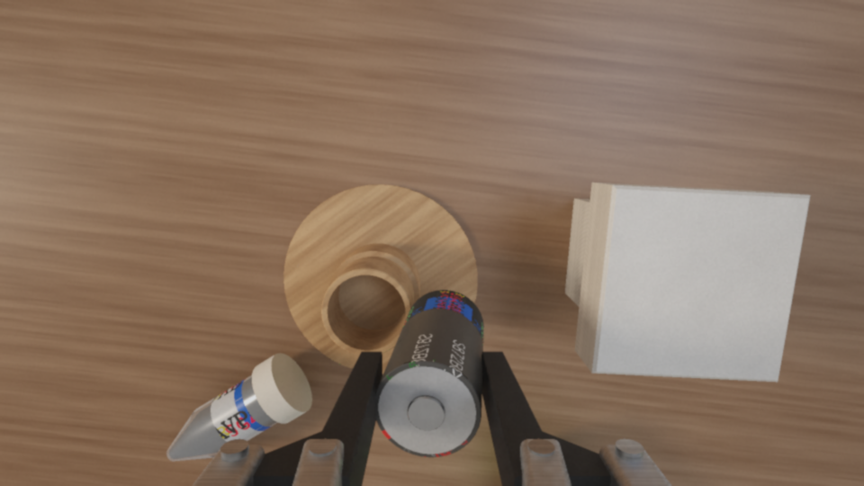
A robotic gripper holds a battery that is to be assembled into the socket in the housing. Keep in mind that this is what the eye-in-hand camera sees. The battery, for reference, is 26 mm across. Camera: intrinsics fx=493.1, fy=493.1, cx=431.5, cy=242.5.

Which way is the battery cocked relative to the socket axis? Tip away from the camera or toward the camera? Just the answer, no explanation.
toward

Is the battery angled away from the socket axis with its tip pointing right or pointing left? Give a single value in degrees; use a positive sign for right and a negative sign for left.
6

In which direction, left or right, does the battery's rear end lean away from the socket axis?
left

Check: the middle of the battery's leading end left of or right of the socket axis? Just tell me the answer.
right

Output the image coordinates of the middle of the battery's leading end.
[445, 326]

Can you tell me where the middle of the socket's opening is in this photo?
[366, 313]

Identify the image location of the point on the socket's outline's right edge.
[405, 319]

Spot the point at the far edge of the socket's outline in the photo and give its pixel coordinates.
[360, 349]

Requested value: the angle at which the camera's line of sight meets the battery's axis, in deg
24°

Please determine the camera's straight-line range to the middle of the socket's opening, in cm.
17.3 cm

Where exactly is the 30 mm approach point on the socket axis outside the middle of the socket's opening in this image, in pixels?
[352, 345]

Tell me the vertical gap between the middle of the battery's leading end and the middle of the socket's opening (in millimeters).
5 mm

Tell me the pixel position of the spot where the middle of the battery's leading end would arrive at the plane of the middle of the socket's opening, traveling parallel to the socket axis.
[444, 321]
